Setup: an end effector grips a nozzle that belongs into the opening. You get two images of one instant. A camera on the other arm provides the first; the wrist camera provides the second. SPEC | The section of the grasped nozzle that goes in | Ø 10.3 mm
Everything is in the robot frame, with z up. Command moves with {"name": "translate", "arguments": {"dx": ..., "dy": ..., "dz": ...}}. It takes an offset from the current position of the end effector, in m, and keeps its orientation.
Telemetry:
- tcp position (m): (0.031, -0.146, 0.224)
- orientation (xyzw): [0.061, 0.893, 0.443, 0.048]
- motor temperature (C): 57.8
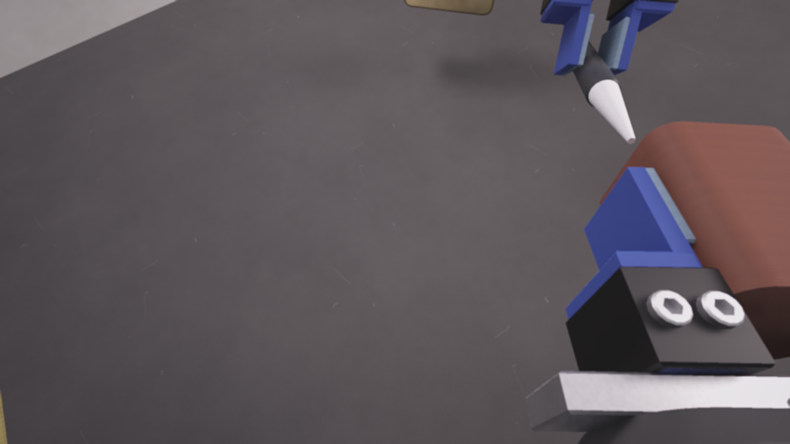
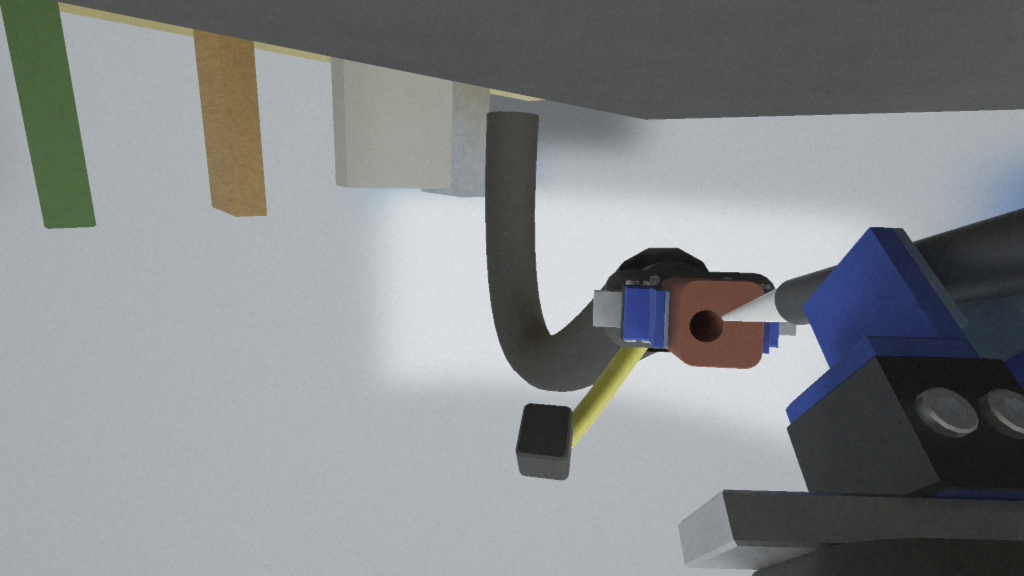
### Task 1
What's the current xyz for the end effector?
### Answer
(0.031, -0.146, 0.224)
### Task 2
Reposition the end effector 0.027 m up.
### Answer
{"name": "translate", "arguments": {"dx": 0.000, "dy": 0.000, "dz": 0.027}}
